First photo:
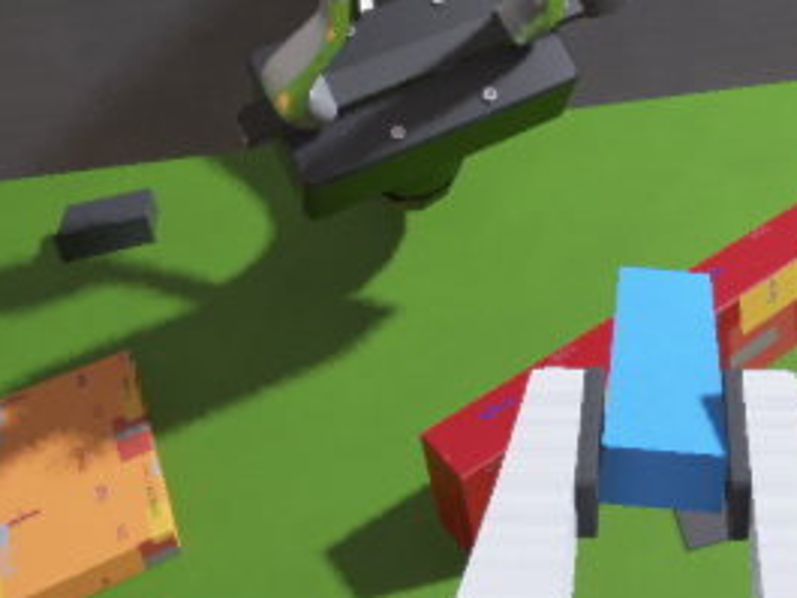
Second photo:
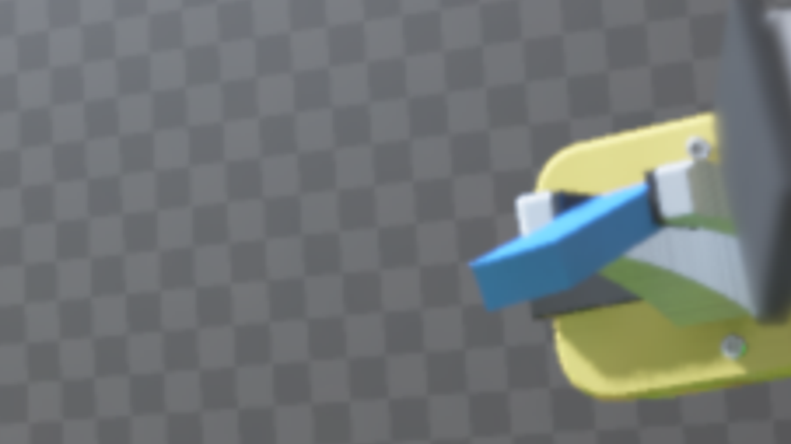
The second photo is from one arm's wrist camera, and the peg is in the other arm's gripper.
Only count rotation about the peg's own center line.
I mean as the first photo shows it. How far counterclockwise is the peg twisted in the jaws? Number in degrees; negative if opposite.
-4.7
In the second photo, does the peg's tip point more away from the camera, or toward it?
Toward
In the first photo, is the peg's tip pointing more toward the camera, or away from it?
Away
